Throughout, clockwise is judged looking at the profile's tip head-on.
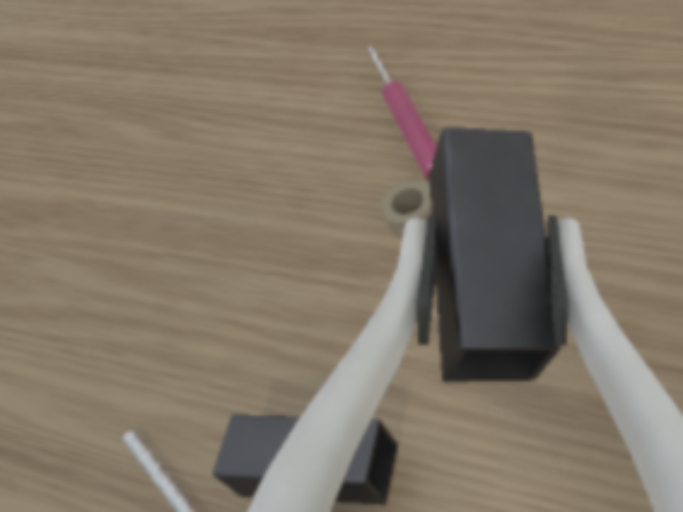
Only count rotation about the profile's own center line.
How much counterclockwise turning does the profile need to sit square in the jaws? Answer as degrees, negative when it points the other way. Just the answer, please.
-13
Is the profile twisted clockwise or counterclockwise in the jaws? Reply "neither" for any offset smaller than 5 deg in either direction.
Counterclockwise
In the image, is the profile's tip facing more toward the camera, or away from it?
Away
